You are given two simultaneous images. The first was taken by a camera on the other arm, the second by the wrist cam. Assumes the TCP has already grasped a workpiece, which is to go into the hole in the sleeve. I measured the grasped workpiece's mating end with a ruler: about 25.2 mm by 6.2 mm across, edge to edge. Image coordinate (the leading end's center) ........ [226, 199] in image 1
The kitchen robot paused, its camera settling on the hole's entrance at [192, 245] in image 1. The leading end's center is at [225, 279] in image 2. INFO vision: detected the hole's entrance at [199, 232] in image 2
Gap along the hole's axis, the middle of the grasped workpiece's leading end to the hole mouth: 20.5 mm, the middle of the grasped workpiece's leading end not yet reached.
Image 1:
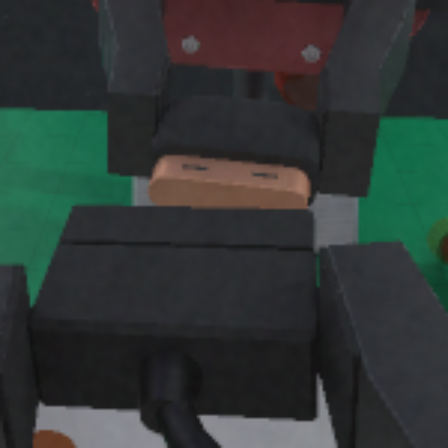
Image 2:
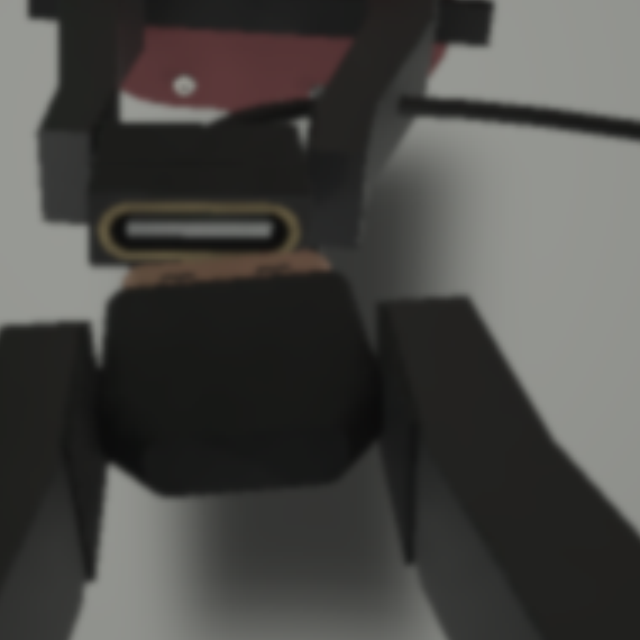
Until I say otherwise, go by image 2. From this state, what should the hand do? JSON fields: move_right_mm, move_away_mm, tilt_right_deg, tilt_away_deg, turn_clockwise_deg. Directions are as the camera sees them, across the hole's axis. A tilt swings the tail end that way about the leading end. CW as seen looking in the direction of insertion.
{"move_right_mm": -3.2, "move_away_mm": 5.7, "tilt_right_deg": -2, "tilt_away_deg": 3, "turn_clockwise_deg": 5}
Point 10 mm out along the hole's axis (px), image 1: [199, 204]
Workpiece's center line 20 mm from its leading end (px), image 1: [238, 142]
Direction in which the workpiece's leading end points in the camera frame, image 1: [-0.18, 0.39, -0.90]
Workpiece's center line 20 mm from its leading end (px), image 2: [237, 383]
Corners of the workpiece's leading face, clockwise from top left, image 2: [119, 266], [327, 248], [328, 292], [125, 310]
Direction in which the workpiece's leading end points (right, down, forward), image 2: [-0.04, -0.39, 0.92]
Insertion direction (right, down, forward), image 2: [0.00, -0.43, 0.90]
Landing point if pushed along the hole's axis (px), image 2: [221, 196]
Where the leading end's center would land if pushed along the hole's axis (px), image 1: [216, 281]
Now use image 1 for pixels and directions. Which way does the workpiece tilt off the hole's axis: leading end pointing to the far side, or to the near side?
Near side
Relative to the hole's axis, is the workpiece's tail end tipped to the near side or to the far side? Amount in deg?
2 degrees to the far side
